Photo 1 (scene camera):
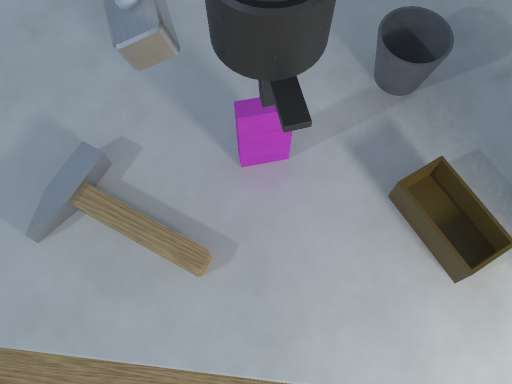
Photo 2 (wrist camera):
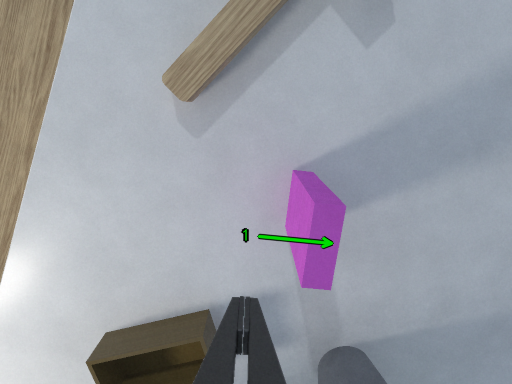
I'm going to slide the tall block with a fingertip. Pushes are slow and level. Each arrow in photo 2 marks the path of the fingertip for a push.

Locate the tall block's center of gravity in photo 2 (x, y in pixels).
(308, 218)

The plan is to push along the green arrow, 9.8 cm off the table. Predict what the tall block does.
It starts to tip over.
